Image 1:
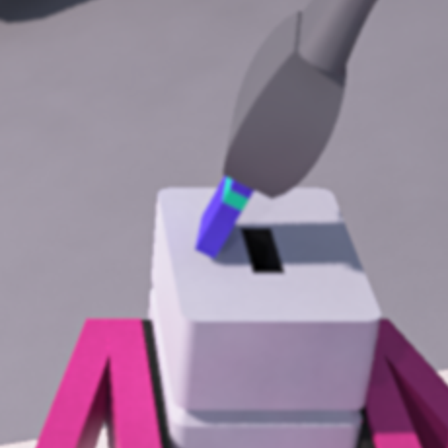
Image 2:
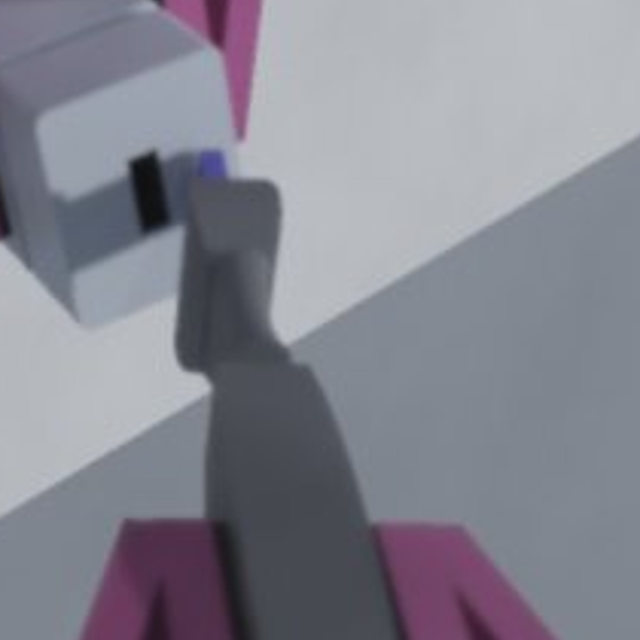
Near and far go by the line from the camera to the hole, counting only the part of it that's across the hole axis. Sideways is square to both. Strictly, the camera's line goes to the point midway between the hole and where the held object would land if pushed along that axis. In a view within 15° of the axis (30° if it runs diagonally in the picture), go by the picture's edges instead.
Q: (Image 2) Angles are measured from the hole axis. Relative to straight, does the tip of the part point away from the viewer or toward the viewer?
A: away
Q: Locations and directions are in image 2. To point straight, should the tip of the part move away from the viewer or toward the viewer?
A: toward
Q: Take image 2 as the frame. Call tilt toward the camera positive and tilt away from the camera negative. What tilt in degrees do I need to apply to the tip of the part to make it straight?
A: +12.5°
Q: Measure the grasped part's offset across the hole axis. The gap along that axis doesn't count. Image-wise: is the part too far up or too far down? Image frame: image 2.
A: Too far up
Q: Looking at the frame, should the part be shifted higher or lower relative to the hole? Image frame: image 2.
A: Lower
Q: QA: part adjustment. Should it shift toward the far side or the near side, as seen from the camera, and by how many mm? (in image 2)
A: Near side, 3 mm
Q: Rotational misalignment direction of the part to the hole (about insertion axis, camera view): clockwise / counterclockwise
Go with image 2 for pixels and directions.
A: clockwise
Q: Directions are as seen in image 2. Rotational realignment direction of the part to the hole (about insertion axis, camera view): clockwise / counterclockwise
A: counterclockwise
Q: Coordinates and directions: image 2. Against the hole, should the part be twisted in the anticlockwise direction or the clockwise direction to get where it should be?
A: anticlockwise
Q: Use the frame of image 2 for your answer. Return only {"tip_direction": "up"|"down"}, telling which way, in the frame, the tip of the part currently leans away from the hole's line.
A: {"tip_direction": "up"}
